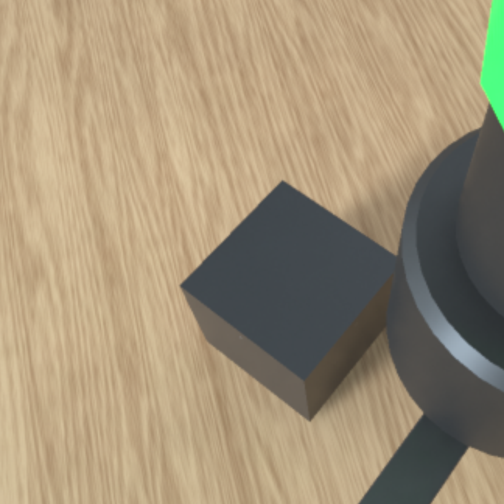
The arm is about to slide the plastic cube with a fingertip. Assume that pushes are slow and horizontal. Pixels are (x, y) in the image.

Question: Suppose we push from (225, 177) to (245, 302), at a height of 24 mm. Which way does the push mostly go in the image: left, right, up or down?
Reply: down

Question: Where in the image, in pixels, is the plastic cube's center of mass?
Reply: (296, 304)

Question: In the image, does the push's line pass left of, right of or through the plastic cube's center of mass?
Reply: Left of it

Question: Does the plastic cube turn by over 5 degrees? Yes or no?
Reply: Yes
